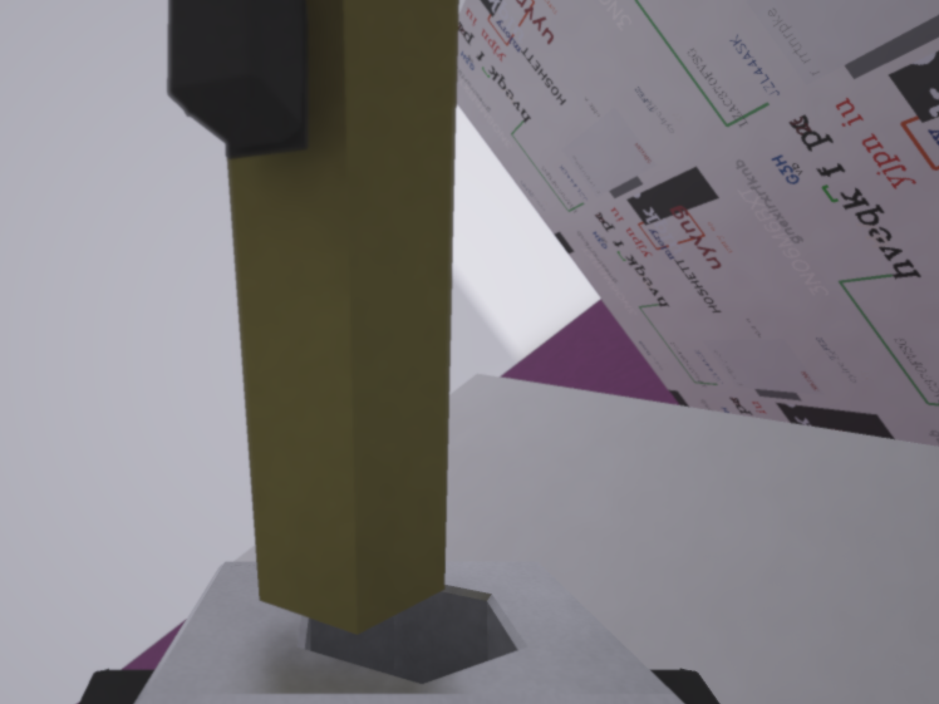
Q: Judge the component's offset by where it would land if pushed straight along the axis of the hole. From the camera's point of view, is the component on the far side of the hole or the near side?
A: The far side
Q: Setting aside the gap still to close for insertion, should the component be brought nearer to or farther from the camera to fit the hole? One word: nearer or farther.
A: nearer
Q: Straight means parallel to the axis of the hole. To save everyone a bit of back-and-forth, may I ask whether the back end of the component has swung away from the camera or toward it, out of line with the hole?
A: Toward
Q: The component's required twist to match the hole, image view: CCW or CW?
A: CW
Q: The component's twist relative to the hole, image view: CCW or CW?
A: CCW
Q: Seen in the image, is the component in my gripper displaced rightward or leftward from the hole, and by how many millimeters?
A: Leftward, 9 mm
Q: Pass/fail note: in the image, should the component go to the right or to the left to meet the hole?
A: To the right
